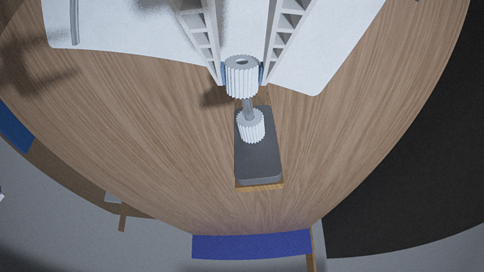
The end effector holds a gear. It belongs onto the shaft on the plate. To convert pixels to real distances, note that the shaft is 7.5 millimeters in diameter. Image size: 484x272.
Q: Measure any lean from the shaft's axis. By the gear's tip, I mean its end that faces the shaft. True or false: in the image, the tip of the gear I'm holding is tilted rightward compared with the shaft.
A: False
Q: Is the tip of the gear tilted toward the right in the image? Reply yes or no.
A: no
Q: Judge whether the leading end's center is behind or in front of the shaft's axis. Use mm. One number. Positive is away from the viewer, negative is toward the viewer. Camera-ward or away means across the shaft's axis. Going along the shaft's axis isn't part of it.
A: -0.4
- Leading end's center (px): [241, 89]
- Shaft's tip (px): [245, 95]
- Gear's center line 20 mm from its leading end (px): [241, 63]
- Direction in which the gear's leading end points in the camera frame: [0.00, 0.64, 0.77]
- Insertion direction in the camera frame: [0.15, 0.59, 0.79]
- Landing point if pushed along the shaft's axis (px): [243, 96]
